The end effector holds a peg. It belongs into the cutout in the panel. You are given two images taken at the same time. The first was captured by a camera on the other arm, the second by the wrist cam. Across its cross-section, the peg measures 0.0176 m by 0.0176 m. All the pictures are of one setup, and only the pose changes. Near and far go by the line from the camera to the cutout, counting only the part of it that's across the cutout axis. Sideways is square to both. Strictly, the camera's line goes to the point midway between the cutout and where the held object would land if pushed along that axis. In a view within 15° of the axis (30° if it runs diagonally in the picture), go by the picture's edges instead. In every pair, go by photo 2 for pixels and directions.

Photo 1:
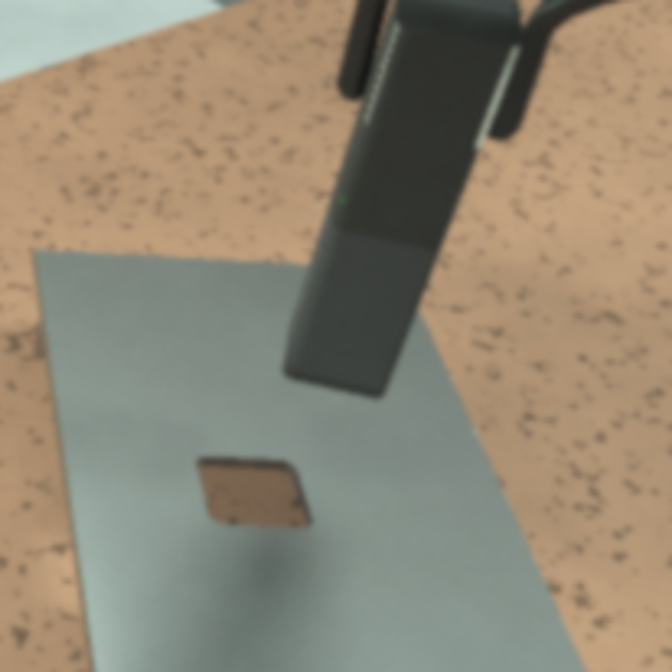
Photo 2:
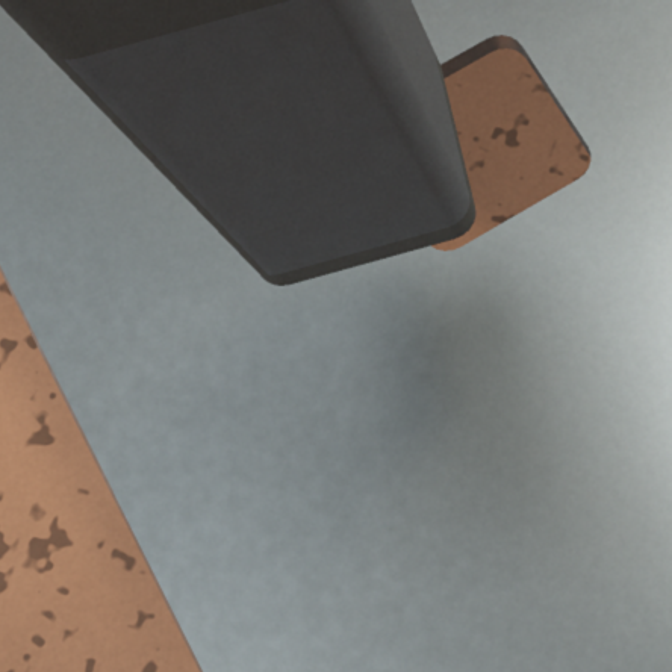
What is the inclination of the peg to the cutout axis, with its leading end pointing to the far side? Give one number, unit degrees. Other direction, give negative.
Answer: -2
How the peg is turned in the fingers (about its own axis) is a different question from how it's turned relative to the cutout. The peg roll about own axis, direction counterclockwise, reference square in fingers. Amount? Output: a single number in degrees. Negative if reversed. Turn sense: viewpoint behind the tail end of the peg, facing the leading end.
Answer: 15
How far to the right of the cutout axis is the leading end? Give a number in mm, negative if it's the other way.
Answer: -10.5
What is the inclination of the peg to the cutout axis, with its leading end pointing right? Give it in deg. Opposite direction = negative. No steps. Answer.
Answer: 0
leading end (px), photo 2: (351, 164)
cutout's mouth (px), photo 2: (474, 140)

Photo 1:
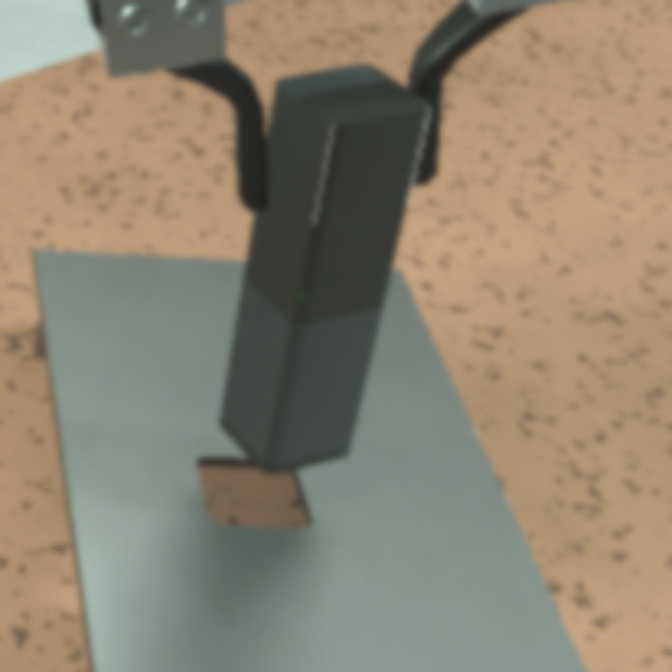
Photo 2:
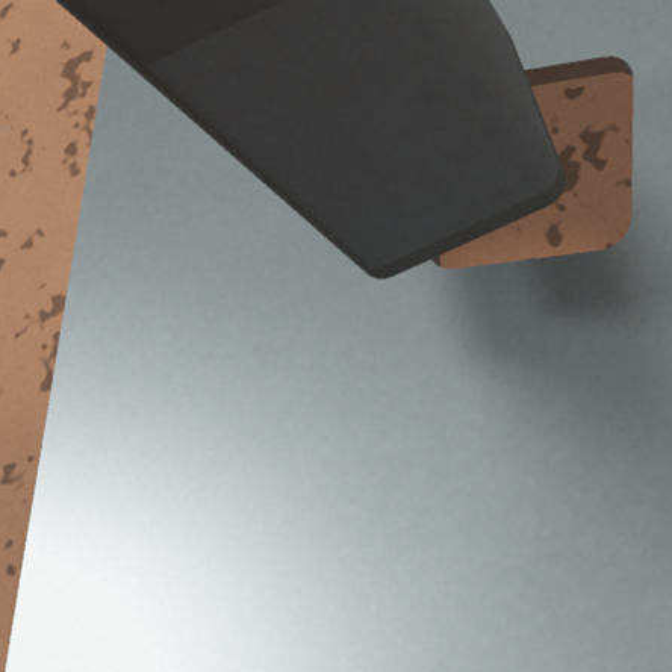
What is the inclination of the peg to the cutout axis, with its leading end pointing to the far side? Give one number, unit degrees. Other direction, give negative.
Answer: 4
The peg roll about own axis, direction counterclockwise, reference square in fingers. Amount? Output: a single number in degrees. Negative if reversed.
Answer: 21
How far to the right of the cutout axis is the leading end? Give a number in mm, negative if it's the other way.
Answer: -5.2
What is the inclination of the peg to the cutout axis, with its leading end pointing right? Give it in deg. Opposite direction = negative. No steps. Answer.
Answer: -2
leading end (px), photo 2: (436, 149)
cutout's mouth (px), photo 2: (529, 161)

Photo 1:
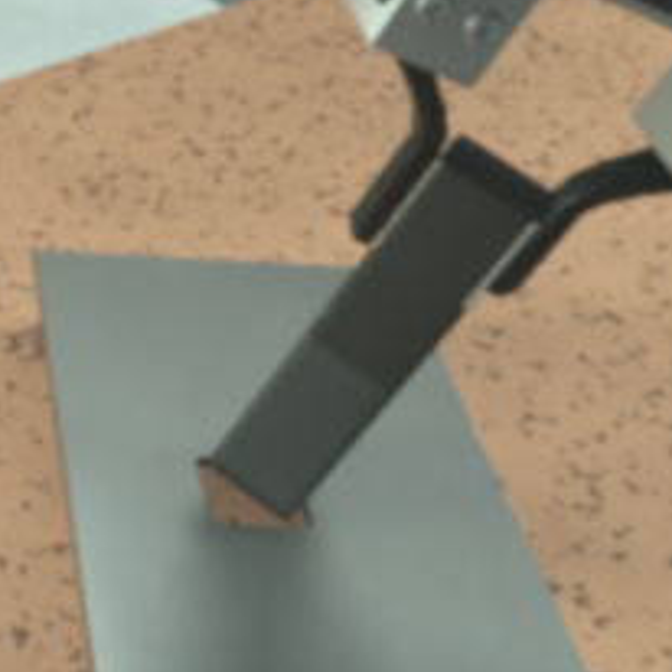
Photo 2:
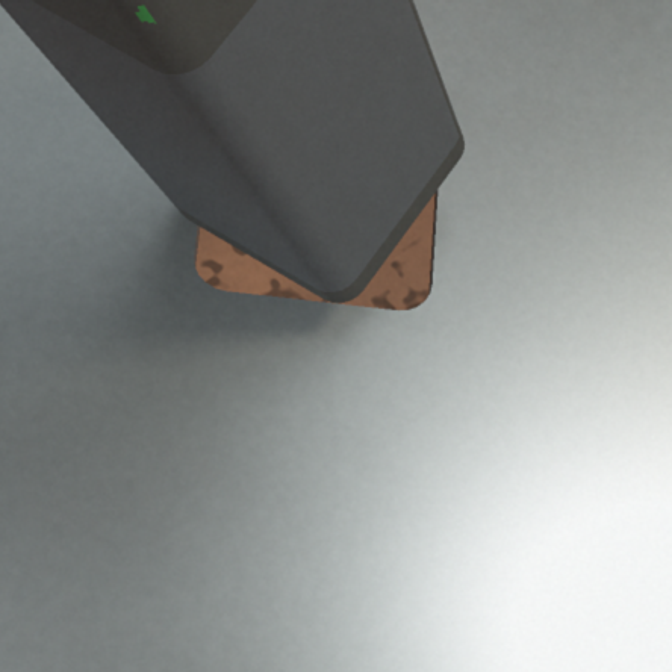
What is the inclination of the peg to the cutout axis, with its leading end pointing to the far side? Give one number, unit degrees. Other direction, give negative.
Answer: 0
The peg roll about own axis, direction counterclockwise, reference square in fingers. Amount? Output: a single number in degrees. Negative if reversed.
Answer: -31
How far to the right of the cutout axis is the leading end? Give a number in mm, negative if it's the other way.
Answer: -0.3
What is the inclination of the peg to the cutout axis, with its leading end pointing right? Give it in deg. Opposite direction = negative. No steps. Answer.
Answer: 19
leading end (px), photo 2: (322, 172)
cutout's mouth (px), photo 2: (323, 196)

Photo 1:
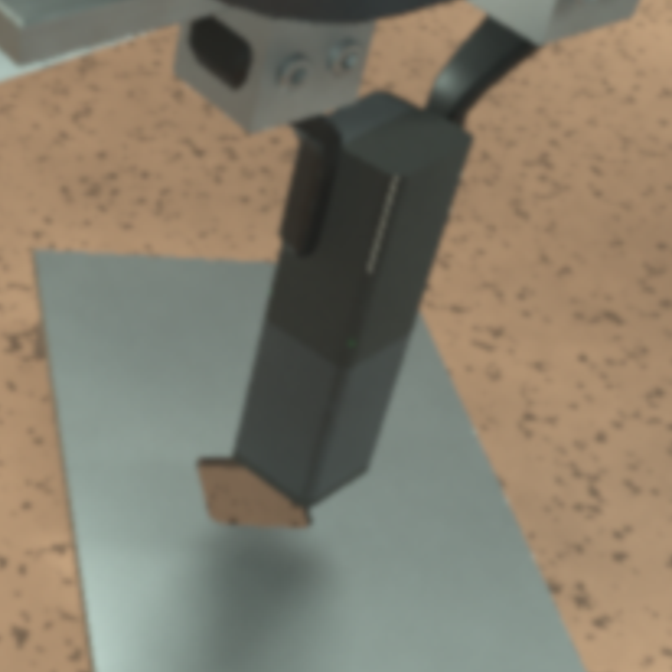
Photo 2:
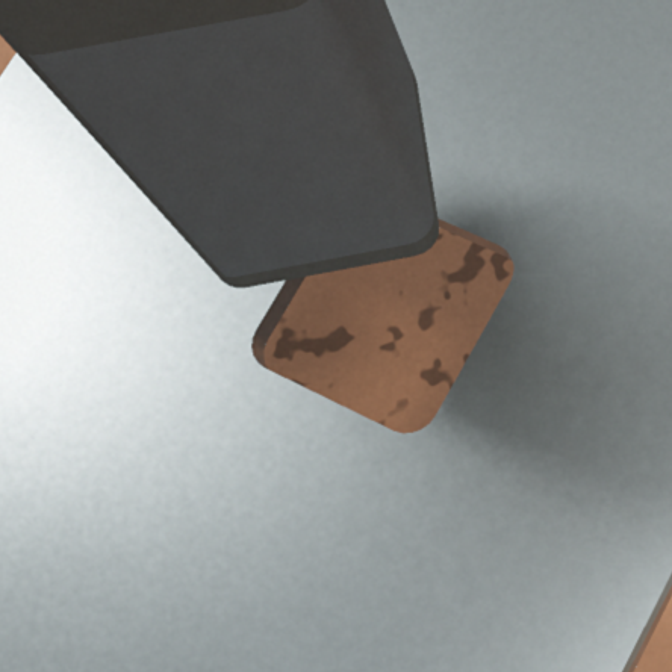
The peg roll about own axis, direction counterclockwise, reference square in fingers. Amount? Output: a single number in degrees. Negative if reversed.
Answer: 11
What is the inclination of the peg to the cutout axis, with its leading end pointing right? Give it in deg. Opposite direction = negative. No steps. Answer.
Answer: -5
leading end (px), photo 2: (318, 172)
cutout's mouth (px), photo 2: (382, 306)

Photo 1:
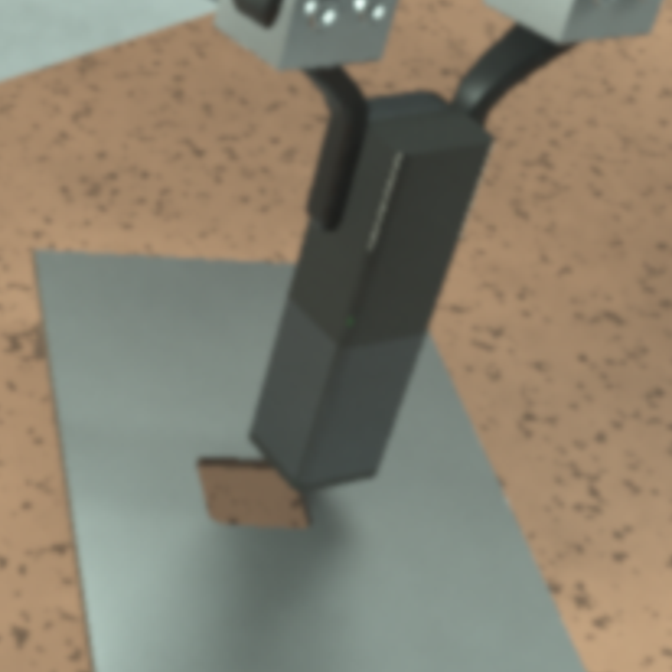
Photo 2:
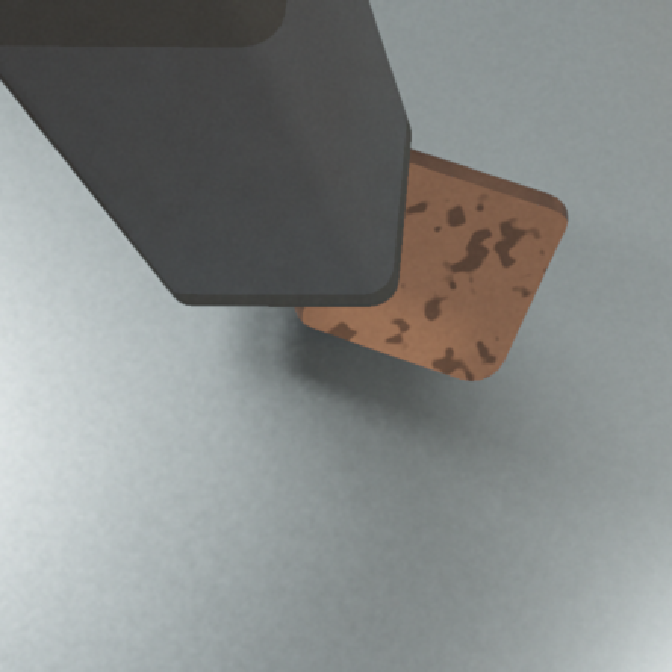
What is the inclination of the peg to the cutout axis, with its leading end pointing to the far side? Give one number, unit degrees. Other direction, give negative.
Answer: 1
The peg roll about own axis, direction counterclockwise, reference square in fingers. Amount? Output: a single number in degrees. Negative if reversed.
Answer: 0
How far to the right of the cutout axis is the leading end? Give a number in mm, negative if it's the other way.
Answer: -8.5
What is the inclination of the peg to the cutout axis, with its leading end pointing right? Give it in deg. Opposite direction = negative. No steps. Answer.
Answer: 0
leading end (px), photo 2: (293, 206)
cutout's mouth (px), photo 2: (433, 259)
